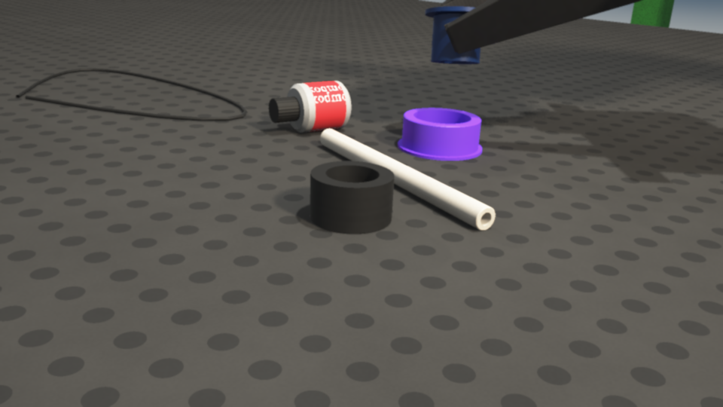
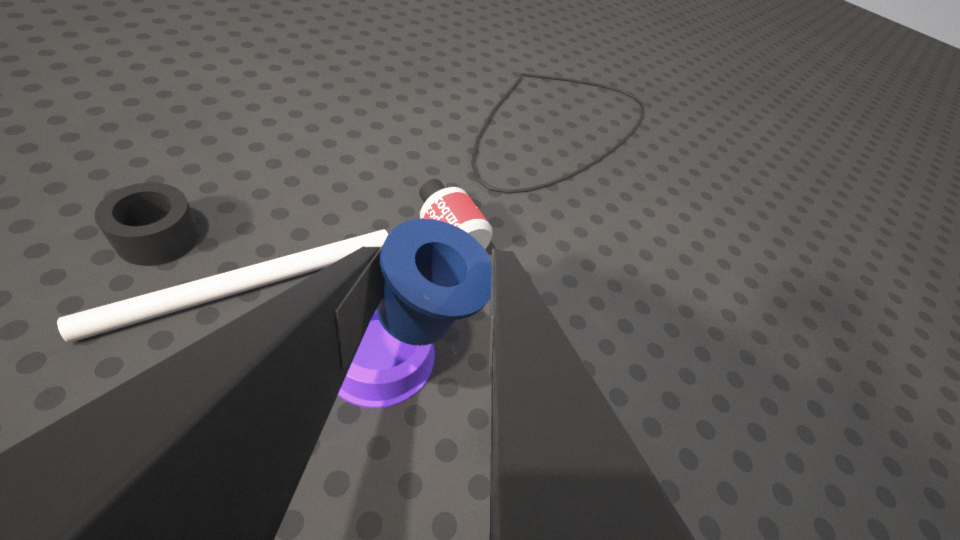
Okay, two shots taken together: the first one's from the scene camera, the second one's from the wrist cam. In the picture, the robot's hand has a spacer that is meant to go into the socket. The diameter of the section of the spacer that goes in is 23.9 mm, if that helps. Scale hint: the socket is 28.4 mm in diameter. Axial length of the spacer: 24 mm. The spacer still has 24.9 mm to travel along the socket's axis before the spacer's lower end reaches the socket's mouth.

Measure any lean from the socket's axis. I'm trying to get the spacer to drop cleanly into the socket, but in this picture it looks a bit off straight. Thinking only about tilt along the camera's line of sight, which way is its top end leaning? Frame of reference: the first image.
Away from the camera

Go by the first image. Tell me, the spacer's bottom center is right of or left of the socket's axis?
right

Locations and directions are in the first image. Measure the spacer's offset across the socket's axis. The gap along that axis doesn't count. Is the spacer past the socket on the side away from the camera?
Yes

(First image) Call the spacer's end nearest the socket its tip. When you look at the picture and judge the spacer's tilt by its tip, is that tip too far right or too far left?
The tip is too far right.

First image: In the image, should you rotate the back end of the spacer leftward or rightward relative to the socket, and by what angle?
Rightward, 2°

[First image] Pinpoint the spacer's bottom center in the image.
(455, 62)

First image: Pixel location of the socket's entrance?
(442, 116)

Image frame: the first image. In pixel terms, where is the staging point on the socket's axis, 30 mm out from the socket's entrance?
(447, 54)

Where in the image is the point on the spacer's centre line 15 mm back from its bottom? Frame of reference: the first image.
(457, 31)

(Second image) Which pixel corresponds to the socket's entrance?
(379, 333)

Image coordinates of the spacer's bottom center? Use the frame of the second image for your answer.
(414, 310)

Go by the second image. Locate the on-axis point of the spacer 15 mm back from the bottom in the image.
(430, 283)

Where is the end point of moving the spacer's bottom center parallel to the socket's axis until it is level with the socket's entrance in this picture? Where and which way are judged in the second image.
(409, 349)

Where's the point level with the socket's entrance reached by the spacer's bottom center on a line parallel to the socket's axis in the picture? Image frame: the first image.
(450, 111)
